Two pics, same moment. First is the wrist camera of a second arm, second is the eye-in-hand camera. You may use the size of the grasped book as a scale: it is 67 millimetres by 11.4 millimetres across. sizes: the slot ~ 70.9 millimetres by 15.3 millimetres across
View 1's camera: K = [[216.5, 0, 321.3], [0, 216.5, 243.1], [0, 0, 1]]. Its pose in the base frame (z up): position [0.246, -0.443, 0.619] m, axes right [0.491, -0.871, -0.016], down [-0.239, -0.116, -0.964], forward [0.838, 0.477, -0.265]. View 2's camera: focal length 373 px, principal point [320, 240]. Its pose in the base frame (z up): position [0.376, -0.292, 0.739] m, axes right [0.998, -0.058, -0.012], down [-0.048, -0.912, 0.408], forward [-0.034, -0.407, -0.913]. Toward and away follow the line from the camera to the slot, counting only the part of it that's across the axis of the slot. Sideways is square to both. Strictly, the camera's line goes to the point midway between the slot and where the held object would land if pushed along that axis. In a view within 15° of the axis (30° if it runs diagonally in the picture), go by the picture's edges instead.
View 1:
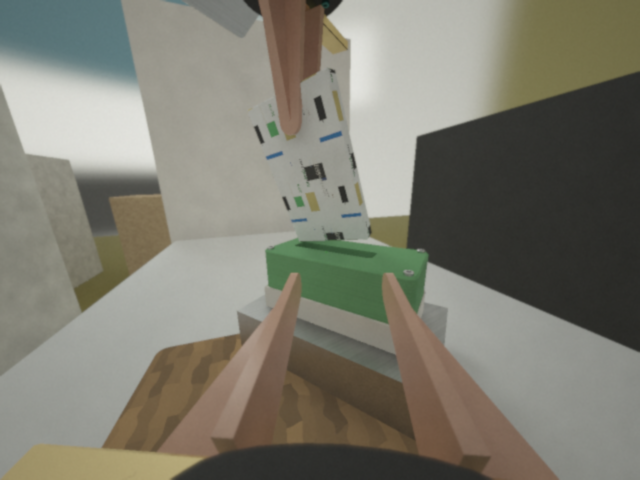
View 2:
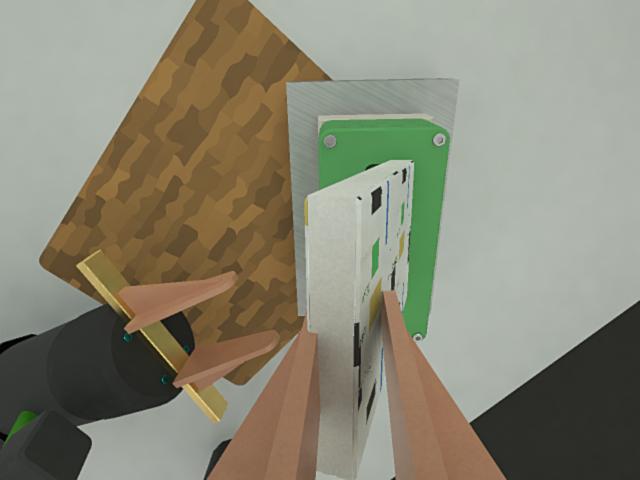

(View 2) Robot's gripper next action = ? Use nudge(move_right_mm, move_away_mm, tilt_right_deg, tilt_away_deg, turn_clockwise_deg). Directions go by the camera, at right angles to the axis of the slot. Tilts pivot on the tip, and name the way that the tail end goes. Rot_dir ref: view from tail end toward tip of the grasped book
nudge(-9.5, 0.9, 13, 15, 1)
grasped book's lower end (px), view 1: [332, 237]
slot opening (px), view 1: [332, 249]
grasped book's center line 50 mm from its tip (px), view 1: [314, 180]
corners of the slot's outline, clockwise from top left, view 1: [292, 245], [303, 241], [378, 252], [371, 258]
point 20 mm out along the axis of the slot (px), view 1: [332, 225]
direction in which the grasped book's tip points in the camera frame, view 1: [0.30, 0.85, 0.43]
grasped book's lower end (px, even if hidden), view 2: [398, 231]
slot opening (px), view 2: [378, 234]
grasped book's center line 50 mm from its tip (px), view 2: [379, 265]
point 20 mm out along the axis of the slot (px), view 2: [383, 252]
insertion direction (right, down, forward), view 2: [0.01, -0.41, 0.91]
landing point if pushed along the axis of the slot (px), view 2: [395, 226]
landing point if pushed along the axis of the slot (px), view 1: [332, 245]
